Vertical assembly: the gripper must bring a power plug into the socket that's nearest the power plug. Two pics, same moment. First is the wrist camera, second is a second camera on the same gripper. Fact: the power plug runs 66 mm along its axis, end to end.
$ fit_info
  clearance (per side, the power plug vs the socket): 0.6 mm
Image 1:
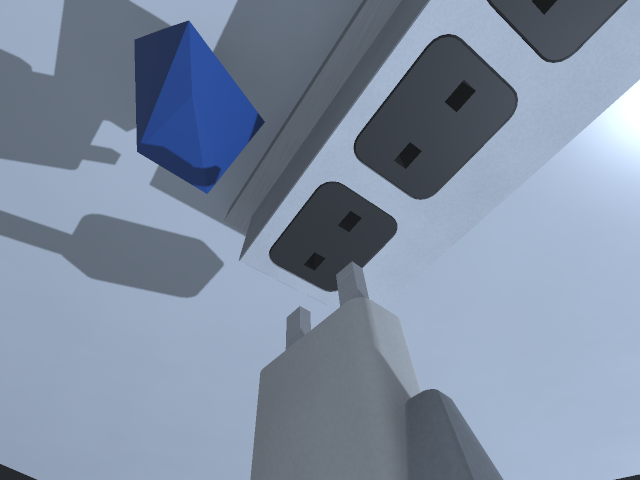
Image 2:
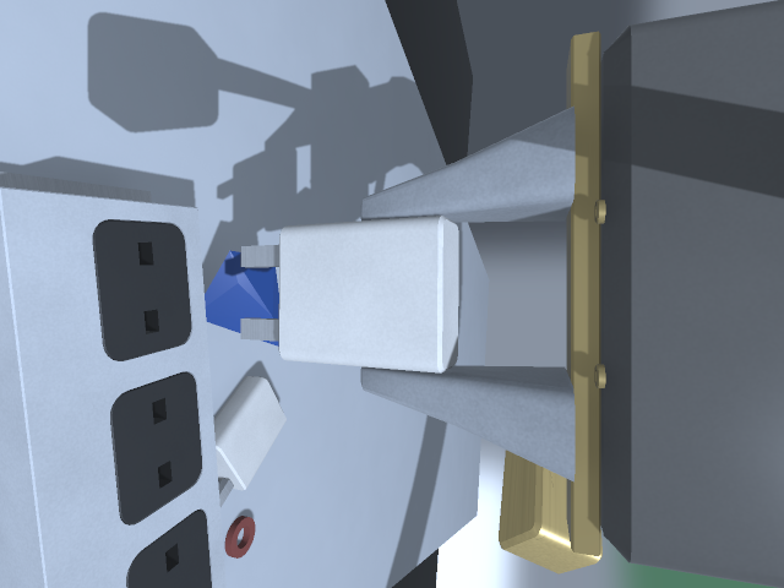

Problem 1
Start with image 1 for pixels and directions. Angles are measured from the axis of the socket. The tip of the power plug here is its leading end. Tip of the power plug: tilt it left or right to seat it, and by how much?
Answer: Right by 3°

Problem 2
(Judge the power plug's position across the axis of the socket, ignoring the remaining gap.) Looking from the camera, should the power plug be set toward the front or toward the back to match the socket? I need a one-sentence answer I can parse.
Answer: It should be set toward the back.

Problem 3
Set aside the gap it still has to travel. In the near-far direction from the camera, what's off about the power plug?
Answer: It's too near the camera.

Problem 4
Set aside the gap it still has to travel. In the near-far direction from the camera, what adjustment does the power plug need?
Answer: Move it farther from the camera.

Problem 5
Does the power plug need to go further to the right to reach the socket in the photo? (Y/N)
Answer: Y

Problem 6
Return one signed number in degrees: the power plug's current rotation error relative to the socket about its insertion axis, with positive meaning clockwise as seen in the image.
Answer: 6

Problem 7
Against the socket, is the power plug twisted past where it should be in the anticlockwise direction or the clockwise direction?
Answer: clockwise

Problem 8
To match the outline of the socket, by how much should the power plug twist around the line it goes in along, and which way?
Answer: Anticlockwise, 6°.

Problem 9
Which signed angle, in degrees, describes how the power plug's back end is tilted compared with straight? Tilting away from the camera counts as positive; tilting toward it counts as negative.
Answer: +2°

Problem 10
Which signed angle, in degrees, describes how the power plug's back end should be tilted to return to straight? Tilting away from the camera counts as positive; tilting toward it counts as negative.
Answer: -2°
